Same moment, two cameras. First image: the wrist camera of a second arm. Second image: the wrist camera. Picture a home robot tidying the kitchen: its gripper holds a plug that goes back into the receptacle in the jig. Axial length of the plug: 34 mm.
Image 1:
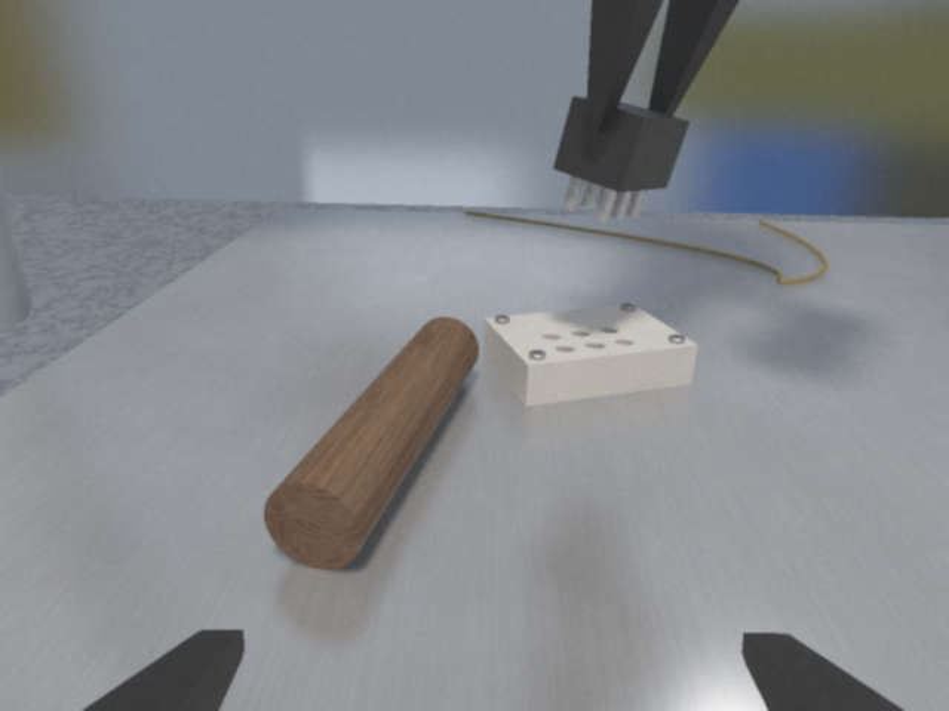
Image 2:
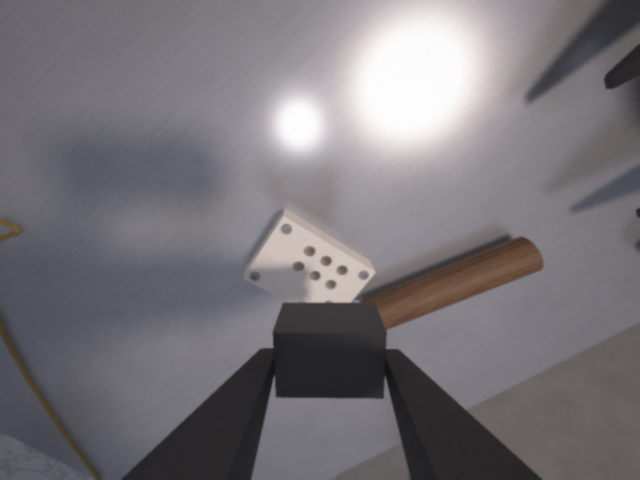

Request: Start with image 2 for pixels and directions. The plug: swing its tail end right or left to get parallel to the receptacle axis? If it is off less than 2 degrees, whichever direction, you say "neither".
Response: Right
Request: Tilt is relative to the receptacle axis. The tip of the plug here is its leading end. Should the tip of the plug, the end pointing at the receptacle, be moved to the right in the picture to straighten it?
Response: No
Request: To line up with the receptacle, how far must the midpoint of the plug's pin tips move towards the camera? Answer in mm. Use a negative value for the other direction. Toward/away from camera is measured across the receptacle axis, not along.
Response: -0.8
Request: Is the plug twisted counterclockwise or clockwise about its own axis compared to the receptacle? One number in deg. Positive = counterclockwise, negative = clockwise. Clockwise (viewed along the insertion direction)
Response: 35
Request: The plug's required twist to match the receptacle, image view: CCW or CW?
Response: CW
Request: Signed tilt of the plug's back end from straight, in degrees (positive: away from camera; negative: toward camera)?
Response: -11°
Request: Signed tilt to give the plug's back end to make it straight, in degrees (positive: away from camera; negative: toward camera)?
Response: +11°
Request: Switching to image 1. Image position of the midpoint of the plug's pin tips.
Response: (601, 211)
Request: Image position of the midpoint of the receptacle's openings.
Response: (587, 338)
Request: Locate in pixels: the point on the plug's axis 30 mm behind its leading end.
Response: (629, 121)
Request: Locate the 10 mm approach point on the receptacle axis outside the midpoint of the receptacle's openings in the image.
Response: (590, 313)
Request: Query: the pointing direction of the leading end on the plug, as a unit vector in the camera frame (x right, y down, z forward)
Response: [-0.21, 0.87, 0.45]
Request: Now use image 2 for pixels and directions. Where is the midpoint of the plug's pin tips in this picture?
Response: (328, 317)
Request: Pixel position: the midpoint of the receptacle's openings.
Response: (320, 269)
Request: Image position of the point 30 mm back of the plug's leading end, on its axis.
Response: (329, 358)
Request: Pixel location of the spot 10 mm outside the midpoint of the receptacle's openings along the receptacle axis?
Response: (321, 277)
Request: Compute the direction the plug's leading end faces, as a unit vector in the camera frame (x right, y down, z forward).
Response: [0.02, -0.21, 0.98]
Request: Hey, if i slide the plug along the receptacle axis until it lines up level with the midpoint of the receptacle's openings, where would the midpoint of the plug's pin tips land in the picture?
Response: (321, 267)
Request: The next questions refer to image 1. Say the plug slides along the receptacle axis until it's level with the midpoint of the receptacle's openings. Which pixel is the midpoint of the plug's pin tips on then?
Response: (589, 339)
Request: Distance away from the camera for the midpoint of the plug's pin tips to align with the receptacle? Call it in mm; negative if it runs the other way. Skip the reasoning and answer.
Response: 0.9
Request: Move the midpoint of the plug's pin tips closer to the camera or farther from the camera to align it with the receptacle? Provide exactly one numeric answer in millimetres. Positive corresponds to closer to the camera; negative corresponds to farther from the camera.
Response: -0.9
